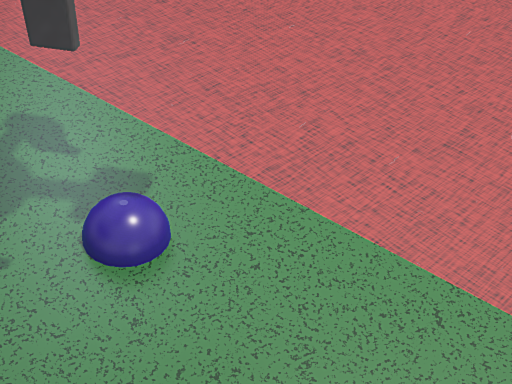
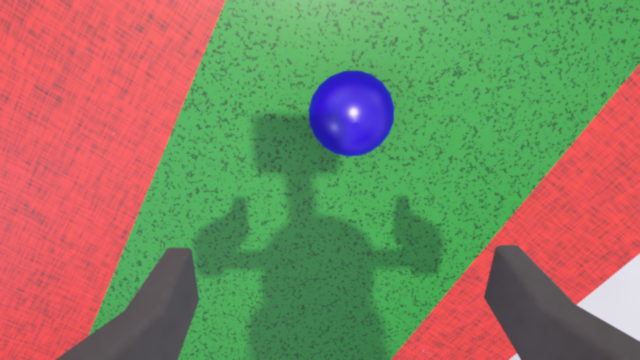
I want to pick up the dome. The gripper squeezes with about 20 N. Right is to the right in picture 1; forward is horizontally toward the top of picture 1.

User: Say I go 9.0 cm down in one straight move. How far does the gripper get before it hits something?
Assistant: All the way
